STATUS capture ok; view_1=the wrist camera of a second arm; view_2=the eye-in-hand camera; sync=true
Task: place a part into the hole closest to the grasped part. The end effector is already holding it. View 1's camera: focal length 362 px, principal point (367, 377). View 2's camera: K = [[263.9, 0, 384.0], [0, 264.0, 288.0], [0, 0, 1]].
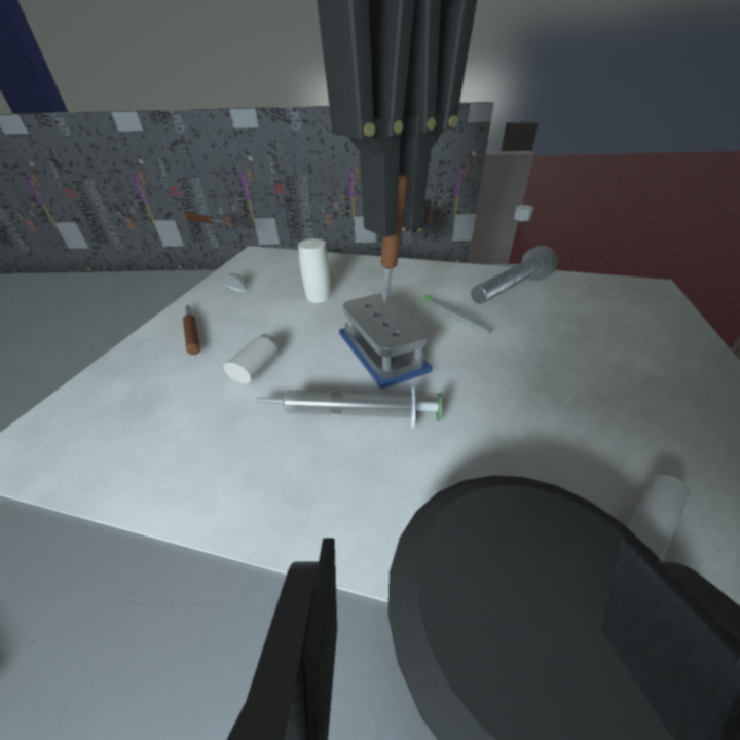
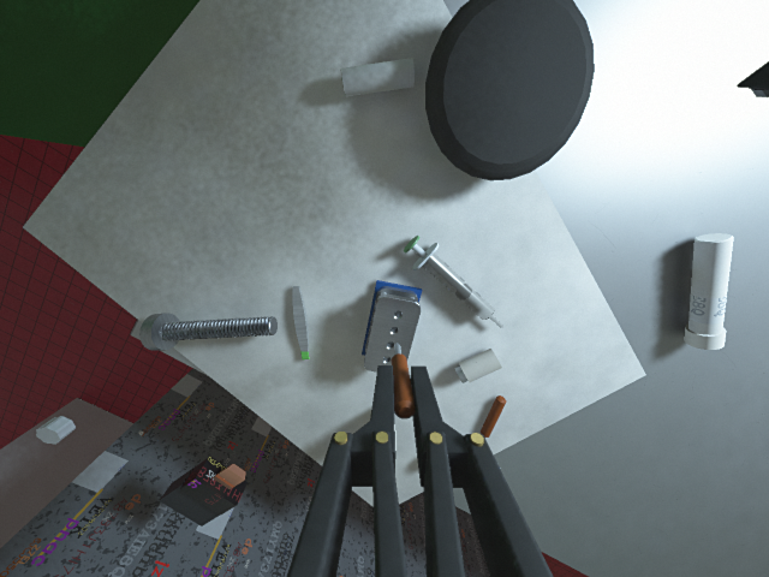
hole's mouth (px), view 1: (386, 323)
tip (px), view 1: (384, 302)
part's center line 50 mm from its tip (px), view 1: (393, 225)
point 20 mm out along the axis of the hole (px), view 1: (387, 296)
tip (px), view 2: (396, 342)
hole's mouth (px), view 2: (394, 330)
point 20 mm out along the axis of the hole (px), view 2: (395, 344)
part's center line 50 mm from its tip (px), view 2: (401, 381)
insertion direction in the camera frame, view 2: [-0.01, -0.35, 0.94]
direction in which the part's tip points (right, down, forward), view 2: [0.00, -0.22, 0.98]
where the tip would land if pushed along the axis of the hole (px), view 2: (395, 331)
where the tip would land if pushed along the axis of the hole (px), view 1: (384, 323)
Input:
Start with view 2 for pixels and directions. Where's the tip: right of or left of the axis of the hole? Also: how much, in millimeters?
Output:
right, 1 mm
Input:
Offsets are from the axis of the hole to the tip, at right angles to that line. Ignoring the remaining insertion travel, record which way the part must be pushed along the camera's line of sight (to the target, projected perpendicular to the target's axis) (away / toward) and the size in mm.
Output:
Toward, 1 mm
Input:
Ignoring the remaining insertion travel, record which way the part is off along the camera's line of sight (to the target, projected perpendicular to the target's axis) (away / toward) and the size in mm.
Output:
Away, 1 mm
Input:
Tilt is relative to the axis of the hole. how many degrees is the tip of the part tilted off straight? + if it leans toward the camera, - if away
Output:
-7.8°
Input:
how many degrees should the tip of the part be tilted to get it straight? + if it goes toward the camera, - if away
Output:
+7.8°
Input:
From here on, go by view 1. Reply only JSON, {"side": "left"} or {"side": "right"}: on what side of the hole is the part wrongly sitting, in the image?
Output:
{"side": "left"}
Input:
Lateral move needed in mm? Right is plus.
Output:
2 mm
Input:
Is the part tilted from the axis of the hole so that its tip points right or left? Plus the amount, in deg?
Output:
left, 5.1 degrees
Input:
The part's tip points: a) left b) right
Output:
a
